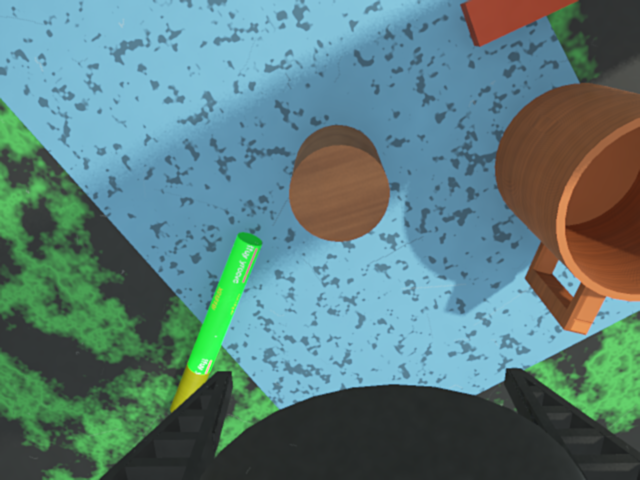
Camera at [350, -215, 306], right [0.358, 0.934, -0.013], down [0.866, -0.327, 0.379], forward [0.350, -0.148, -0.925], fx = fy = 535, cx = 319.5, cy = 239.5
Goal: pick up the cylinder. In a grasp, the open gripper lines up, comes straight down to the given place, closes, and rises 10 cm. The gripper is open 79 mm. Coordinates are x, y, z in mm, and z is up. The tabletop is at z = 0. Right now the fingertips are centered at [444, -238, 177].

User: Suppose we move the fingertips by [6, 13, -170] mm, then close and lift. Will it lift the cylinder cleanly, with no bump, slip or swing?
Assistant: No.

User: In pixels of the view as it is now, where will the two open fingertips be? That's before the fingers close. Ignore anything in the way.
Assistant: [304, 200] and [439, 198]

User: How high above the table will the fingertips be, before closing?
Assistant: 7 mm

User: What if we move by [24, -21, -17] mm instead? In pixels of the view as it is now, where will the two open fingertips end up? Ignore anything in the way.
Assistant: [214, 421] and [445, 419]

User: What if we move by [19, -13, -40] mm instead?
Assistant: [239, 363] and [449, 361]

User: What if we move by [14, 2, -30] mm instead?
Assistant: [267, 353] and [492, 351]

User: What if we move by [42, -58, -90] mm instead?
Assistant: [190, 365] and [351, 363]

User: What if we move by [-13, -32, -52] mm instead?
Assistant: [165, 292] and [372, 289]

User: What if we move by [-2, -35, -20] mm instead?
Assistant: [144, 366] and [380, 364]

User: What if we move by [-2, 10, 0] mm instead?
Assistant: [262, 362] and [538, 359]
